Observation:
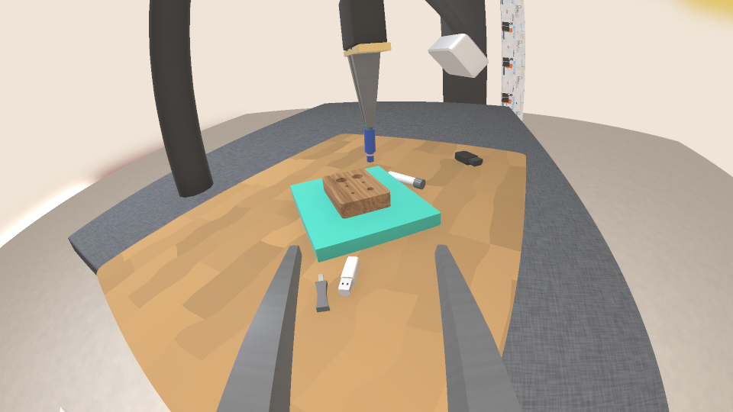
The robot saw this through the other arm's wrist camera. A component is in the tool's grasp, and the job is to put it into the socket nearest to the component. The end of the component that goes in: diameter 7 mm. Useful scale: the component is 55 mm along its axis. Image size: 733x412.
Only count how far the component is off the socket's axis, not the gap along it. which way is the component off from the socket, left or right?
right

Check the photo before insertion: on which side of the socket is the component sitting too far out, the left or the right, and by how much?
The right, 1.9 mm
